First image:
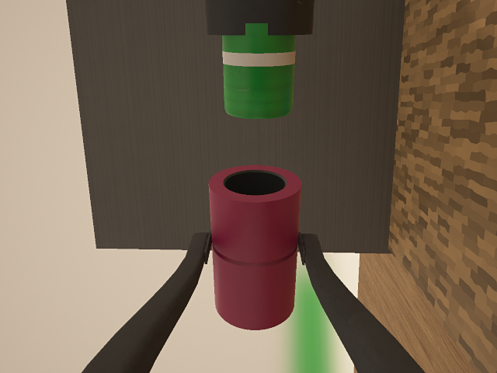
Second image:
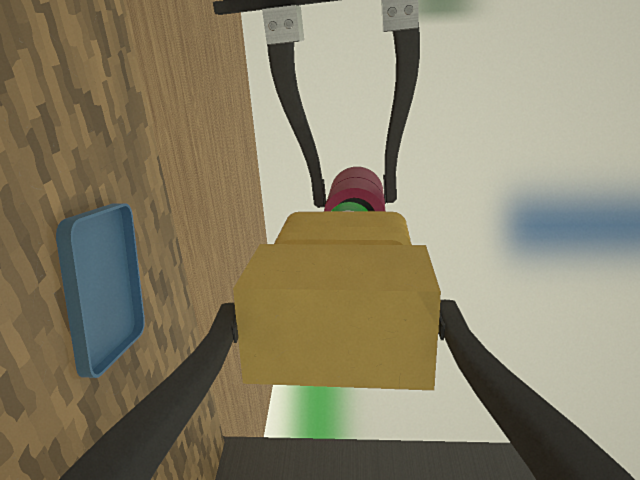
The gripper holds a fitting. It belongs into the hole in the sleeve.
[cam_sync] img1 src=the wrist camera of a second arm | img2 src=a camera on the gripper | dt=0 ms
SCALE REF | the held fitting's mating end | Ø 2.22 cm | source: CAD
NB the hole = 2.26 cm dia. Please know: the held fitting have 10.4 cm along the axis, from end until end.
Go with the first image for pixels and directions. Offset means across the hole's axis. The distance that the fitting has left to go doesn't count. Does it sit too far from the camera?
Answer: No.
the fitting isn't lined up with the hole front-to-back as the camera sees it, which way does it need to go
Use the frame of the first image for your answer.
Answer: back, away from the camera
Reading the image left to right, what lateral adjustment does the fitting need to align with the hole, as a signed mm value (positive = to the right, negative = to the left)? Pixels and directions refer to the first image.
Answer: -1 mm
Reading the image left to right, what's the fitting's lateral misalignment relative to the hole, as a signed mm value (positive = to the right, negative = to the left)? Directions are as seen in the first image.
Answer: +1 mm
